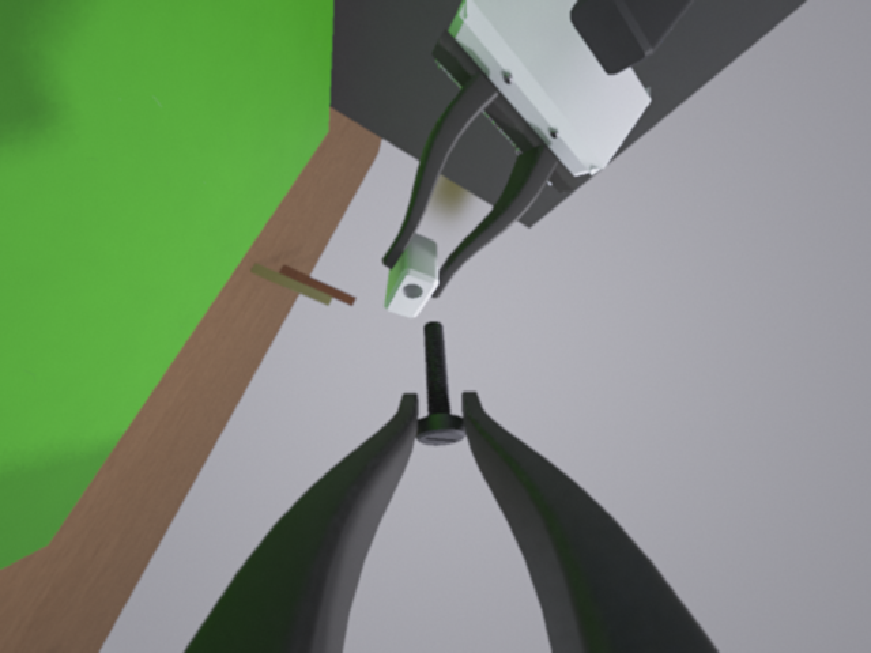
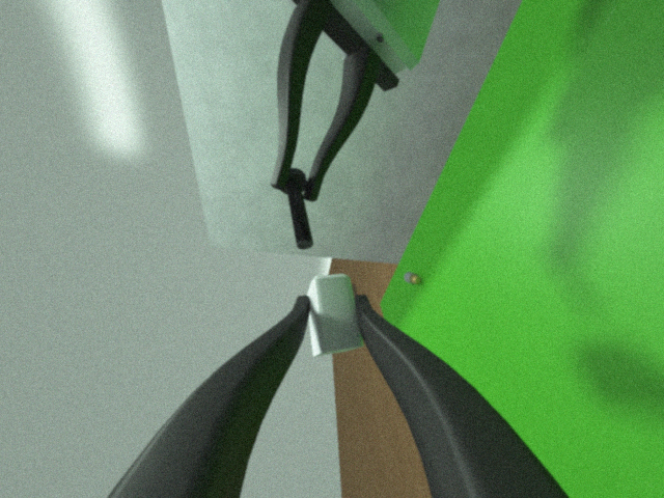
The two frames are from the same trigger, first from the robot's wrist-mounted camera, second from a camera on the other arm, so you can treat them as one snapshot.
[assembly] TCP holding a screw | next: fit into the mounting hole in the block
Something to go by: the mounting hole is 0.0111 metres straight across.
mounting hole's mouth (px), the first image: (412, 291)
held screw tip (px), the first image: (433, 326)
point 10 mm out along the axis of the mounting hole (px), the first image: (411, 305)
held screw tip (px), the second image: (305, 245)
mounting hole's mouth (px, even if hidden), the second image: (328, 281)
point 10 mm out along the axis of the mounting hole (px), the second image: (326, 264)
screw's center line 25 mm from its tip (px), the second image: (298, 210)
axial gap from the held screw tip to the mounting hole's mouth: 0.022 m
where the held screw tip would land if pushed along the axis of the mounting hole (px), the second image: (309, 281)
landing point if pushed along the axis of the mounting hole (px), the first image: (432, 295)

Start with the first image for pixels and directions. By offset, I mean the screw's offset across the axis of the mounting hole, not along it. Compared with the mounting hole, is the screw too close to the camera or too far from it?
Too far

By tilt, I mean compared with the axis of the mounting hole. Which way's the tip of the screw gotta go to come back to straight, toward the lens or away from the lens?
Away

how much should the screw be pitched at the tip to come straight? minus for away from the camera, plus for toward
-2.9°

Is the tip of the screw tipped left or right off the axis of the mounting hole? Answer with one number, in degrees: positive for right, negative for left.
-2.8
